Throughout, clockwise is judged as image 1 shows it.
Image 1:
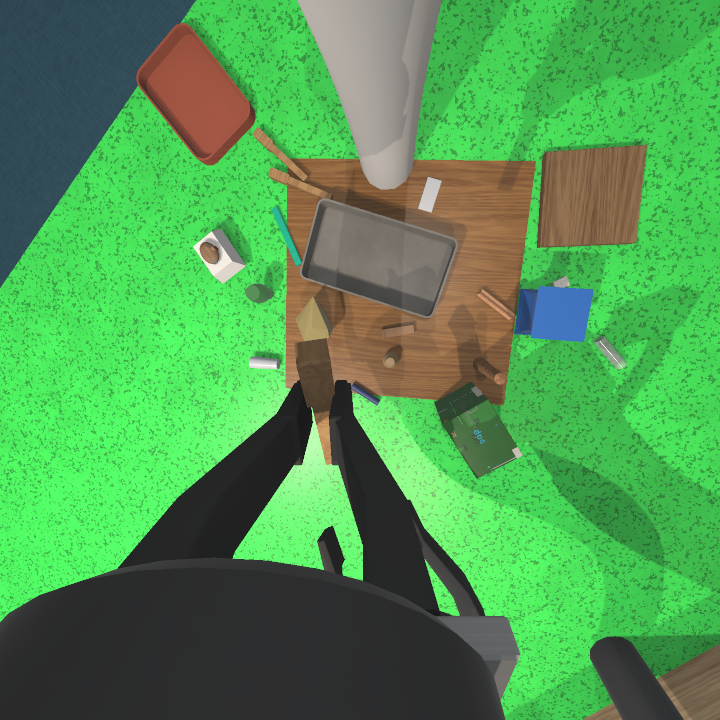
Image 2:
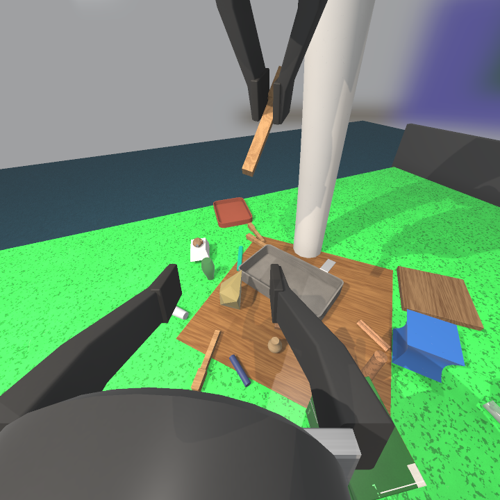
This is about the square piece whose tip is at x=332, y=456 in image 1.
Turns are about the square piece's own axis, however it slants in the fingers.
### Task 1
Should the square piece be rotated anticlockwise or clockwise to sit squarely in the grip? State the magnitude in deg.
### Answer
clockwise, 12.5°
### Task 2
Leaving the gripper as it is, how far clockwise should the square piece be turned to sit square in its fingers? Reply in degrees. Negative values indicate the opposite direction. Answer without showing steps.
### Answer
12.5
